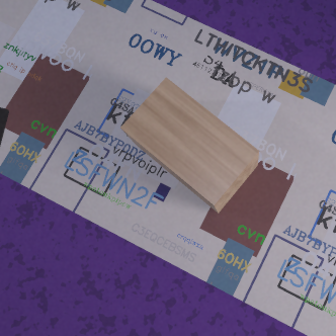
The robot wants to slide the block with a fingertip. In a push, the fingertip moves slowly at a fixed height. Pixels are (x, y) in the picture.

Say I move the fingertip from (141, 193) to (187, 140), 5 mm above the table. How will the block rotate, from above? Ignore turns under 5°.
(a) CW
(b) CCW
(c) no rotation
a
